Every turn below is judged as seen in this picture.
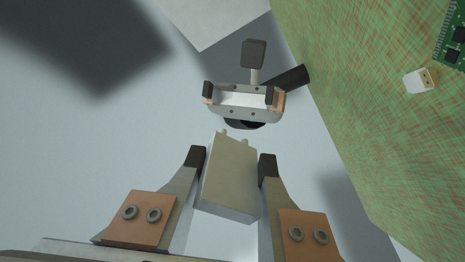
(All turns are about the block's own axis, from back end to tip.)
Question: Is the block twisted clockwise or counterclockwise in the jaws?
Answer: Clockwise

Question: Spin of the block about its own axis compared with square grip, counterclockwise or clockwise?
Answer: Clockwise
